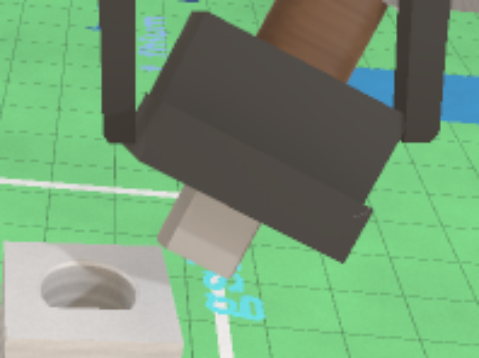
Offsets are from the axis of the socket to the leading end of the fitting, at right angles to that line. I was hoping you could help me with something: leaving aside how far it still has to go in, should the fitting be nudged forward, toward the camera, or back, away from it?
forward

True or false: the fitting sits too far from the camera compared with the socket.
True

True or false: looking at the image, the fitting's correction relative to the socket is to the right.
False

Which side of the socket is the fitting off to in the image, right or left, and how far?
Right, 16.8 mm

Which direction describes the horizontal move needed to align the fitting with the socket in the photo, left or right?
Left

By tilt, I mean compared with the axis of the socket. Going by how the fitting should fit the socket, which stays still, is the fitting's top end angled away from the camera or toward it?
The top end is angled 25 degrees away from the camera.

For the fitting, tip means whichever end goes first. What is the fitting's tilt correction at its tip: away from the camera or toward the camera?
The tip needs 25° away from the camera.

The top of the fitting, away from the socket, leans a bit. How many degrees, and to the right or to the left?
20° to the right

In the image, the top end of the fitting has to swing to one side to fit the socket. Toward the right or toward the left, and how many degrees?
Toward the left, 20°

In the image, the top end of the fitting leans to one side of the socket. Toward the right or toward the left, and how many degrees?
Toward the right, 20°
